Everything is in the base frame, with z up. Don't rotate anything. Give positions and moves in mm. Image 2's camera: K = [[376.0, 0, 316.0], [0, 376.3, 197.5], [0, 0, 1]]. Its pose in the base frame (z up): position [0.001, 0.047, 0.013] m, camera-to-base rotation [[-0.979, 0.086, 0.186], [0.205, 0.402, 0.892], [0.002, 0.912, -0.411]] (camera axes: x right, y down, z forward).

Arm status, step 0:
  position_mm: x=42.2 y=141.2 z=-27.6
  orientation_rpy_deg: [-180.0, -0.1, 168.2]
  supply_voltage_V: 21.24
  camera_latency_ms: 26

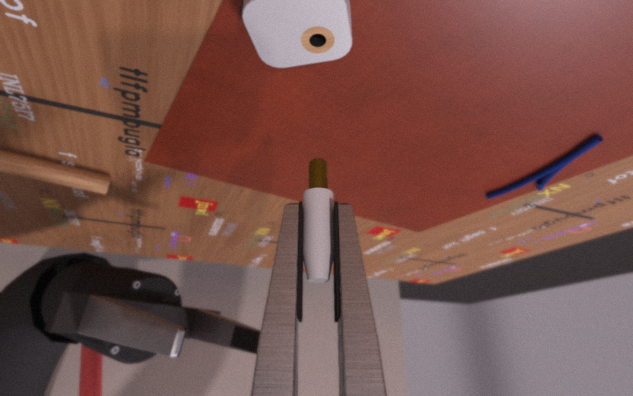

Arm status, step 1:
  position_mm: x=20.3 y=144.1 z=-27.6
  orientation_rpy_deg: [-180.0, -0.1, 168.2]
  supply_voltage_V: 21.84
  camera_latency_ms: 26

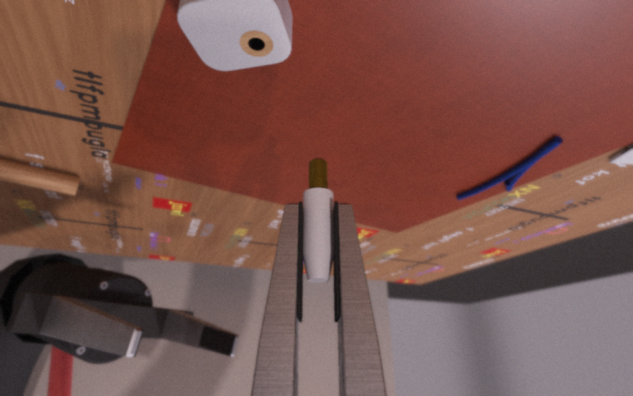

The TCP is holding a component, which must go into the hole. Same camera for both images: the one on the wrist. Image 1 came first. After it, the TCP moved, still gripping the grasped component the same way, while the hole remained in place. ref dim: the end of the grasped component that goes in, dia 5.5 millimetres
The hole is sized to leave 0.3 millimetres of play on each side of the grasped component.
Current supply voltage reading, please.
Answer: 21.84 V
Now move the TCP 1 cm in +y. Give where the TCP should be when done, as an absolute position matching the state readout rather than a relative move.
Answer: x=20.3 y=154.1 z=-27.6
